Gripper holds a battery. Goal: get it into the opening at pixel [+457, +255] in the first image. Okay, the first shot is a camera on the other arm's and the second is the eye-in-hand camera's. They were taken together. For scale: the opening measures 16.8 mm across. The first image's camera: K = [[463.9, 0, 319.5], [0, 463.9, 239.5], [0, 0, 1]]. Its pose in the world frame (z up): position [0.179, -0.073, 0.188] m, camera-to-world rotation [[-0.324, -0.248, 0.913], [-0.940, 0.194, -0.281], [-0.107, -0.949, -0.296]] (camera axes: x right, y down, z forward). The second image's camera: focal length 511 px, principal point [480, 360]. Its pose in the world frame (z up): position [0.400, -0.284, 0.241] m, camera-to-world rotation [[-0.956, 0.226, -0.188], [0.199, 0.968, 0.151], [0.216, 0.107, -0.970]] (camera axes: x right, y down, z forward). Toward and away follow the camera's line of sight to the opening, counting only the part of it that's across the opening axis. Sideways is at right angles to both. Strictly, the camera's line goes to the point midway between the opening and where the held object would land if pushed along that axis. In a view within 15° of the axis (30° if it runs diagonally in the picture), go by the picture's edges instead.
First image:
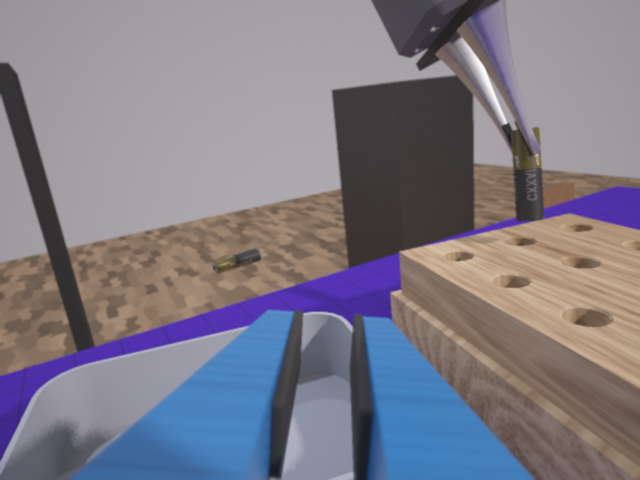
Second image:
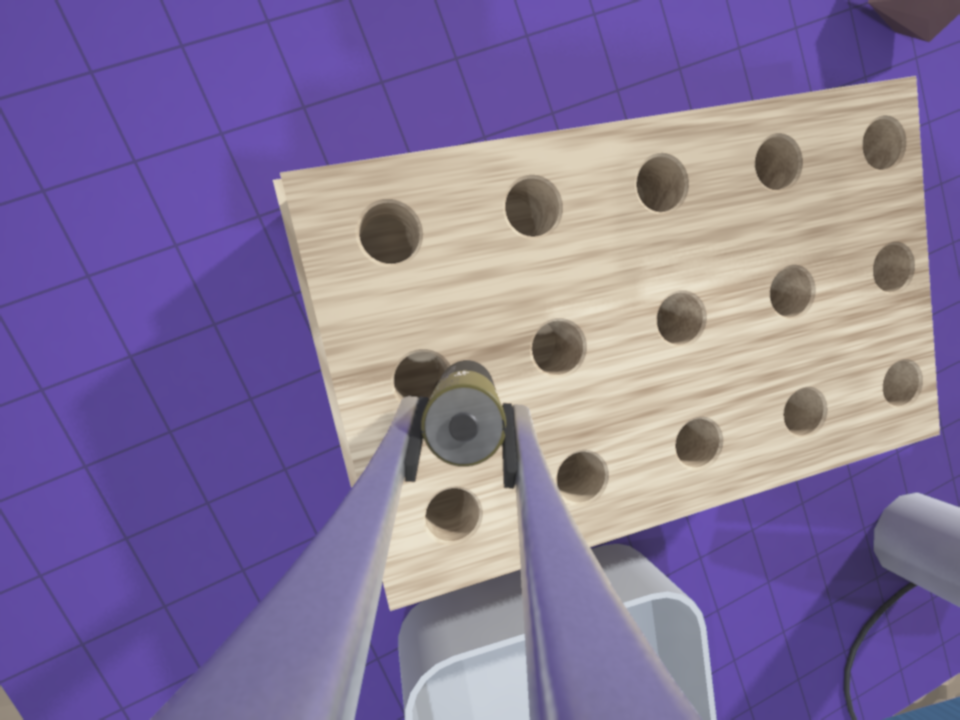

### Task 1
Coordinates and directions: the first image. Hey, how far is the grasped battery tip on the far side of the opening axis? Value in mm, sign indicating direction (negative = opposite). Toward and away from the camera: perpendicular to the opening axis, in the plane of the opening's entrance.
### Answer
17.7
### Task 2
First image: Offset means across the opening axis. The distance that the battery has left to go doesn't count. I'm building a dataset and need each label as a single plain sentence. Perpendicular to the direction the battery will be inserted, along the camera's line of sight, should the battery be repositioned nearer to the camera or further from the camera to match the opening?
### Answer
It should be repositioned nearer to the camera.
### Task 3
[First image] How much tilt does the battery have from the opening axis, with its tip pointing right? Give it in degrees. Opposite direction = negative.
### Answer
4
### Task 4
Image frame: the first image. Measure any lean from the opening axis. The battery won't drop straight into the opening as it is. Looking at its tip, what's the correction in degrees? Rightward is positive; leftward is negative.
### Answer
-4°
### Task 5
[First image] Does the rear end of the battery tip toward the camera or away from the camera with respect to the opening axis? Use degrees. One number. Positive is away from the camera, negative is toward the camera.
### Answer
11
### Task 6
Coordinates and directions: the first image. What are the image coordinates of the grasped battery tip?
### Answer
[530, 220]
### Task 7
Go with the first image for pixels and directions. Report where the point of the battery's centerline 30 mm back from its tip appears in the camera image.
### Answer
[527, 165]
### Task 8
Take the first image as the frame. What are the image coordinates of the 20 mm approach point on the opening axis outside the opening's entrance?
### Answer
[456, 221]
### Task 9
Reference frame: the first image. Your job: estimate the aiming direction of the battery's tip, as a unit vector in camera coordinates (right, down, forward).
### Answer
[0.10, 0.99, 0.10]
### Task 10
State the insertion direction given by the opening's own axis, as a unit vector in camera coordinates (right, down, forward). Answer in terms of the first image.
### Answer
[0.11, 0.95, 0.30]
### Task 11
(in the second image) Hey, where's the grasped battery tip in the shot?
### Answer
[466, 386]
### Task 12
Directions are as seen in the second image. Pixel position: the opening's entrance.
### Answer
[453, 515]
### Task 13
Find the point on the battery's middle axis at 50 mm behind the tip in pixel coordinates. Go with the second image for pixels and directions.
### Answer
[463, 426]
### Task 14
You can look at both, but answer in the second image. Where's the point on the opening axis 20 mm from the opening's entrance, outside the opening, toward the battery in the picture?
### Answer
[465, 546]
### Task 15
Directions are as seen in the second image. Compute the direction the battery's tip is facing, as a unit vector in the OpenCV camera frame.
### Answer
[-0.02, -0.08, 1.00]
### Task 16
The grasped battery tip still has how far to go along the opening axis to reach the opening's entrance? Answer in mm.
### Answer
14.9 mm
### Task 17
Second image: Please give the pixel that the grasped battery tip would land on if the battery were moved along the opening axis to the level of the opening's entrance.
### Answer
[457, 378]
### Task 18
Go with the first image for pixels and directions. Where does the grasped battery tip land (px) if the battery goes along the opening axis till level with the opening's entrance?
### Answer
[529, 245]
